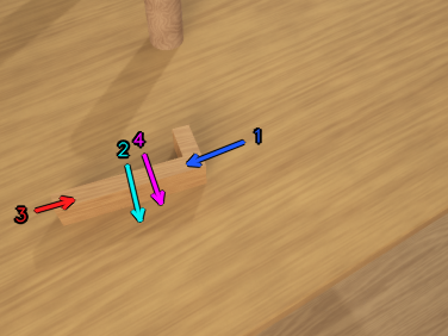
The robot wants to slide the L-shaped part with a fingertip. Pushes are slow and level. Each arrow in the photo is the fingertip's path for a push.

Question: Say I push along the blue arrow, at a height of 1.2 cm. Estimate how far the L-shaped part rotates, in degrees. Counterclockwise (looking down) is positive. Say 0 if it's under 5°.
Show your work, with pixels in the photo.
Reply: The push goes from (242, 142) to (188, 163).
In the photo, it goes mostly left.
The center of mass is at (144, 180).
The push's line passes through the center of mass.
Pushing left, through the center of mass, slides it with almost no turn.
Answer: 0
